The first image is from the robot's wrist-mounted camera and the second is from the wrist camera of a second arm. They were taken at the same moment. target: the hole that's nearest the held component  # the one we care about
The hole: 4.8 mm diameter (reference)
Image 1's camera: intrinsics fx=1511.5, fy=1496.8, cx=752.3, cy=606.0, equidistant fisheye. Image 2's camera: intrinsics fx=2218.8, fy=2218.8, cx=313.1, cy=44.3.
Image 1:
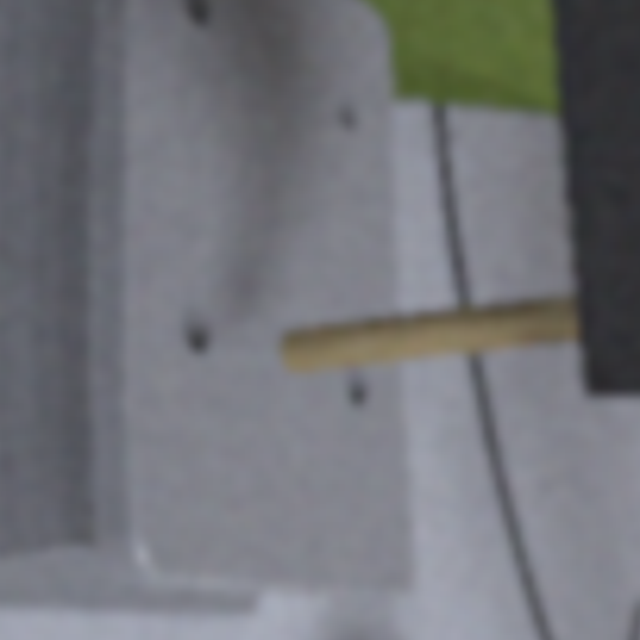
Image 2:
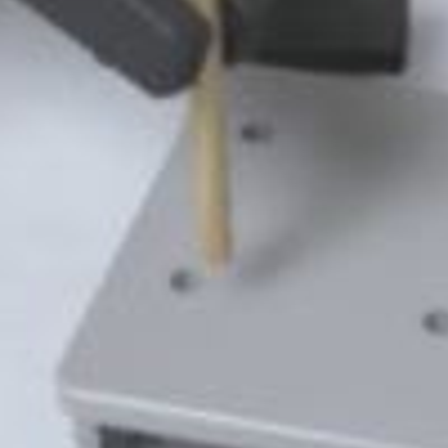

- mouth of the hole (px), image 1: (196, 327)
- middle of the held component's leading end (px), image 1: (291, 351)
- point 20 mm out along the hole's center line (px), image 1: (393, 288)
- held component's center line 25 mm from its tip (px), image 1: (548, 320)
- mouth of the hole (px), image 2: (188, 280)
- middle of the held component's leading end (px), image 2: (216, 254)
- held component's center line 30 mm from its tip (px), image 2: (203, 60)
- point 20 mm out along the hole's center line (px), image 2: (183, 154)
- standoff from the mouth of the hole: 7 mm
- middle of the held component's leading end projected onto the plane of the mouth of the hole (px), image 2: (217, 299)
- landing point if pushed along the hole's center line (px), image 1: (223, 364)
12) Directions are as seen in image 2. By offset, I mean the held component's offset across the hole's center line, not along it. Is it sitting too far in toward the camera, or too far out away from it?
Too far in toward the camera
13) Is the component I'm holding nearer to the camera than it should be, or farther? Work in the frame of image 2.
It's nearer than it should be.
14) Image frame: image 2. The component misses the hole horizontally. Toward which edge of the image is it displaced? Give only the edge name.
right
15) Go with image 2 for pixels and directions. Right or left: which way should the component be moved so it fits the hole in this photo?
left
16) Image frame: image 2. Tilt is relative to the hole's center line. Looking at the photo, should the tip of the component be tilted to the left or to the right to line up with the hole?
To the left.
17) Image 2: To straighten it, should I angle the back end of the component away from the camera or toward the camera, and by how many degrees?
Away from the camera, 3 degrees
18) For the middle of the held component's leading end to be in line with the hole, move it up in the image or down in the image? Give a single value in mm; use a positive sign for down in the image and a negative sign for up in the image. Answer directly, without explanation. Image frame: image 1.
-4
